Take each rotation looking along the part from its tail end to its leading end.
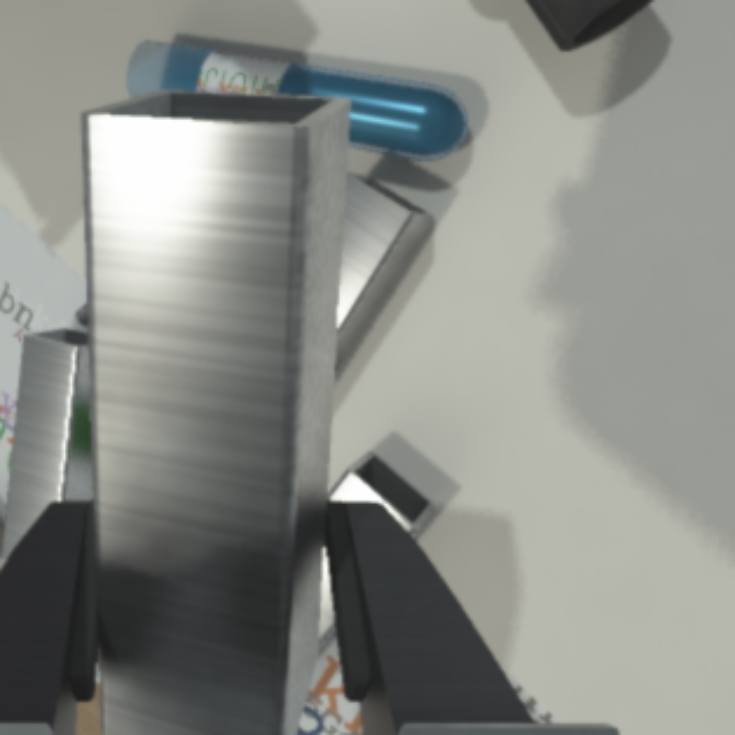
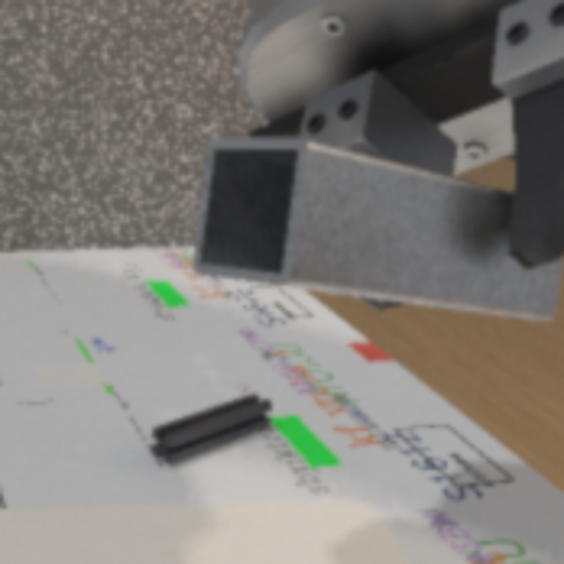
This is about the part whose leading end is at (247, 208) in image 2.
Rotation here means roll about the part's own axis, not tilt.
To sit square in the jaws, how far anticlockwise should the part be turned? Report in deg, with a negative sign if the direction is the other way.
-19
